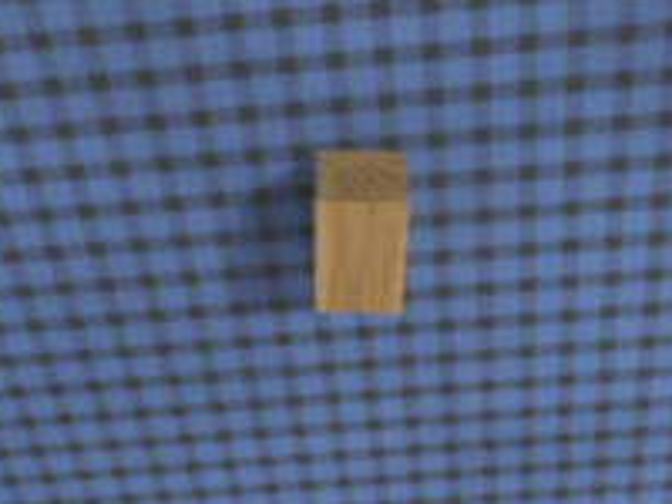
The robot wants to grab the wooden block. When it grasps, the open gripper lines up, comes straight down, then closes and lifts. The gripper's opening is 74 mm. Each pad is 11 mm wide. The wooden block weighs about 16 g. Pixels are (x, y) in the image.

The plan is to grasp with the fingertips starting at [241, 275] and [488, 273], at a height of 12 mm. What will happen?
It's held firmly, and lifts cleanly.
